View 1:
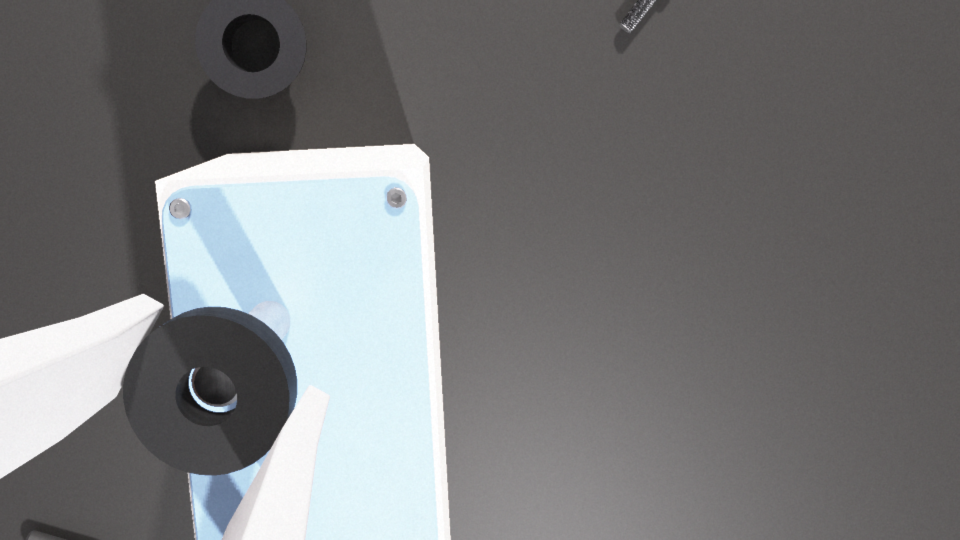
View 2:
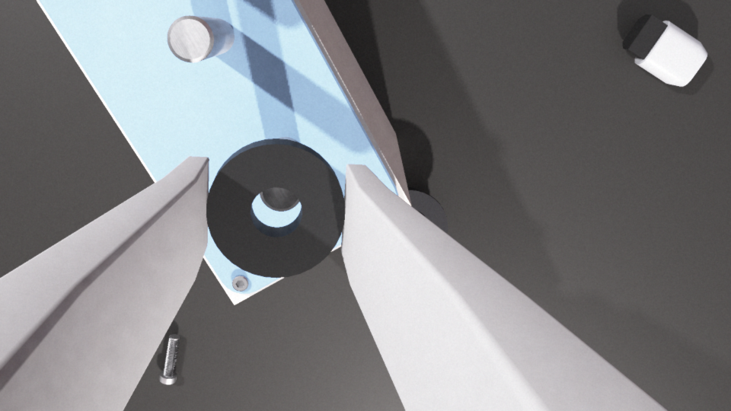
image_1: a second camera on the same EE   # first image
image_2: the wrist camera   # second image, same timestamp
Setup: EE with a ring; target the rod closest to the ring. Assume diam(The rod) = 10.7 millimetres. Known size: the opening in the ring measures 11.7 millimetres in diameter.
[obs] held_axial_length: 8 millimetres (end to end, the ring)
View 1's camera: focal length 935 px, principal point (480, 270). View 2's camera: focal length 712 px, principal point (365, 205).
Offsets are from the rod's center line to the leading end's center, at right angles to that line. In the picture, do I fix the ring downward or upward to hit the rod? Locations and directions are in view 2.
Fix it upward in the picture.
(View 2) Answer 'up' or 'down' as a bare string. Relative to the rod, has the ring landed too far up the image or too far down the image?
down
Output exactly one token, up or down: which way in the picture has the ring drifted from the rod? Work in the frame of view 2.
down
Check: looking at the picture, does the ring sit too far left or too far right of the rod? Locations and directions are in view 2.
Too far left
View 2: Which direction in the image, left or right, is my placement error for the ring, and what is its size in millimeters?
Left, 0.9 mm
